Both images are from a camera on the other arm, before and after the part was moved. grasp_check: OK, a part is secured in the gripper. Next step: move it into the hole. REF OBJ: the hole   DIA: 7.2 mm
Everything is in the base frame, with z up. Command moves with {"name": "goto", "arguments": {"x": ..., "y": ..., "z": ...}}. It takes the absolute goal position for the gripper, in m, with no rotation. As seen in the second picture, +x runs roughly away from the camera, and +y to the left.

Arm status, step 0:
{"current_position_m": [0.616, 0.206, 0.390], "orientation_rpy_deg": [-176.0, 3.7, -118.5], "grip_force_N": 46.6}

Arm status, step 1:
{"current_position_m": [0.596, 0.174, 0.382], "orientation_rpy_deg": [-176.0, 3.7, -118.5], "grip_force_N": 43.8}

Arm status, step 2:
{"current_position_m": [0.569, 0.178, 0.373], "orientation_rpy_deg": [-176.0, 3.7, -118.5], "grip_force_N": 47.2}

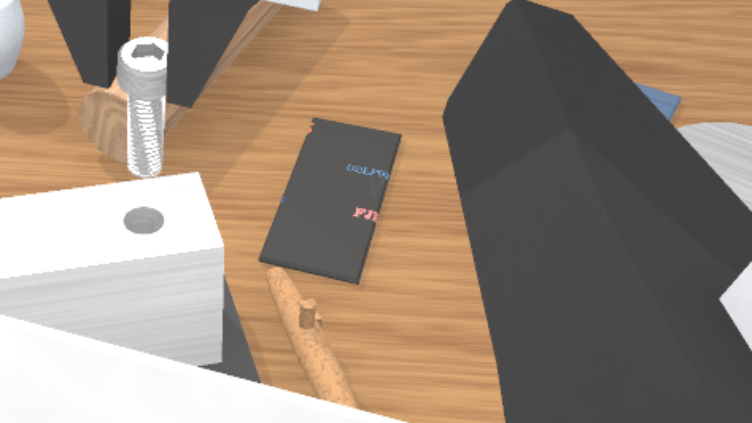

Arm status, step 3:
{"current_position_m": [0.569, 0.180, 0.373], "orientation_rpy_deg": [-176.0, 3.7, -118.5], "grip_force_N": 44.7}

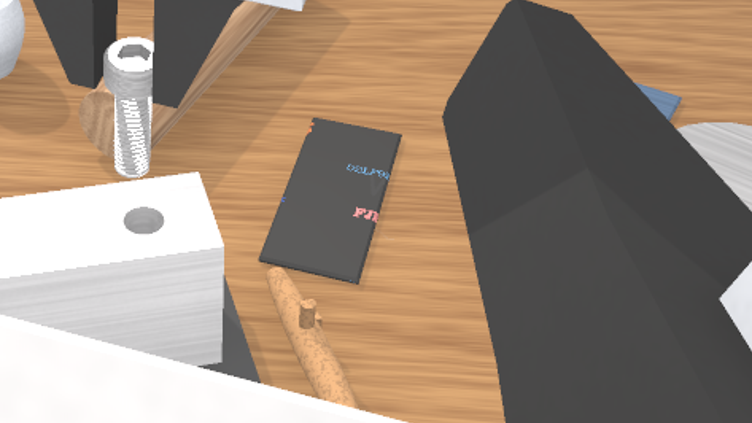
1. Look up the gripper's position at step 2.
[0.569, 0.178, 0.373]
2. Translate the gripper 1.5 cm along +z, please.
{"name": "goto", "arguments": {"x": 0.569, "y": 0.180, "z": 0.388}}
